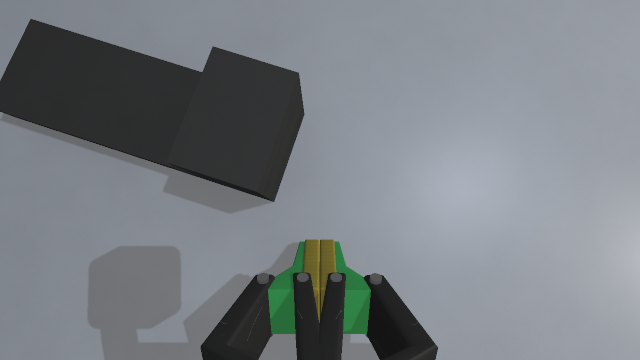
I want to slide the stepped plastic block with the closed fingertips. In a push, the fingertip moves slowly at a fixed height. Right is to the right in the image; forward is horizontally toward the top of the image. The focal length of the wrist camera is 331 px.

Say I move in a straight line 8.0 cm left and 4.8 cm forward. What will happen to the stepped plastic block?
It slides along with almost no turn.

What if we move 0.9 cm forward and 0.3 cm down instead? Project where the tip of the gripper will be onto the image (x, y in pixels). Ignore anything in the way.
[319, 241]

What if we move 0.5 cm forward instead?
[319, 251]
